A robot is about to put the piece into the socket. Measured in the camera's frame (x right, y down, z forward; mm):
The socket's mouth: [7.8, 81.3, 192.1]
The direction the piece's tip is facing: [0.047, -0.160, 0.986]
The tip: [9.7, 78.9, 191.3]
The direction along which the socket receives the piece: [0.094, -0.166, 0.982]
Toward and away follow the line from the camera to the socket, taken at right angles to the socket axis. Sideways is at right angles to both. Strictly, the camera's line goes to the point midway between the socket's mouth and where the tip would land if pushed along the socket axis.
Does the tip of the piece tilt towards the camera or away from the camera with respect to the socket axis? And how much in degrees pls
1° away
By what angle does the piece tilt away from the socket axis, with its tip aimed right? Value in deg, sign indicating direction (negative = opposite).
-3
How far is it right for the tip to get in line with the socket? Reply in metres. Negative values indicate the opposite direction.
-0.002
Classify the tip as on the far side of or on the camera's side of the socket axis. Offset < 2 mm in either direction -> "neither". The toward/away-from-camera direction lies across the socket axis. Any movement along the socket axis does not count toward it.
camera's side
